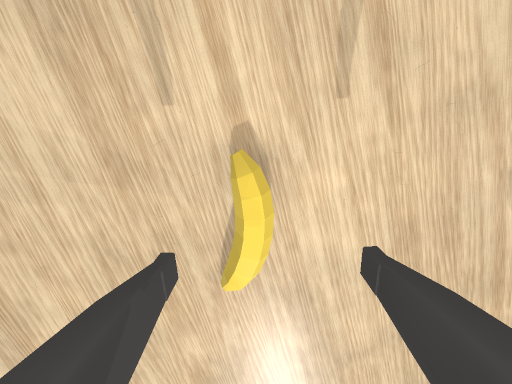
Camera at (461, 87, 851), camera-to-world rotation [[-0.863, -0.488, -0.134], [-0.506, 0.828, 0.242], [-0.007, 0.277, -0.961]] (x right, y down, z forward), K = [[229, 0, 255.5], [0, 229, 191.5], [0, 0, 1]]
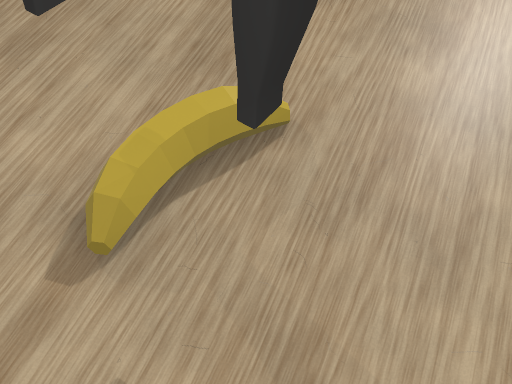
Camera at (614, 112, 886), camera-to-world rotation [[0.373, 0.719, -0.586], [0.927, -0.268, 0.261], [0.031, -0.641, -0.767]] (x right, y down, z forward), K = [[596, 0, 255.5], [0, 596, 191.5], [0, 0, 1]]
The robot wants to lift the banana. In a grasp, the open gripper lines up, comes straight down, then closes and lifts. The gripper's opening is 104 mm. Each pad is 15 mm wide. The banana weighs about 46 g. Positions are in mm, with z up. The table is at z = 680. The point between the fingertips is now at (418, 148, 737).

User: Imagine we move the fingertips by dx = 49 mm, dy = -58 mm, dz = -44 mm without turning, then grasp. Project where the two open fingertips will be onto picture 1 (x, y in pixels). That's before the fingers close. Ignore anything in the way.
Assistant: (169, 128) and (327, 122)

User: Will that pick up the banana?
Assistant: No

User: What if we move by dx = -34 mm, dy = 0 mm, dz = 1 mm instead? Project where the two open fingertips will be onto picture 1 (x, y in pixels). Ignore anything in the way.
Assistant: (228, 292) and (408, 287)

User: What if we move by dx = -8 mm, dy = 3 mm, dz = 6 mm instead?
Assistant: (184, 281) and (374, 276)

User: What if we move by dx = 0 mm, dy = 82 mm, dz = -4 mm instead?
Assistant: (127, 354) and (281, 350)

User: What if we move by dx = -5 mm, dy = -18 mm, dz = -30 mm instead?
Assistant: (209, 223) and (363, 218)

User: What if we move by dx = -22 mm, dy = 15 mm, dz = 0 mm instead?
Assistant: (199, 300) and (375, 295)

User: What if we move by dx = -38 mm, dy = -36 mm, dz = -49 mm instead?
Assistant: (264, 214) and (403, 210)

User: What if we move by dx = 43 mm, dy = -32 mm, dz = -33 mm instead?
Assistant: (154, 168) and (315, 162)

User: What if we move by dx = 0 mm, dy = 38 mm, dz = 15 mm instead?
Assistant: (138, 333) and (329, 328)
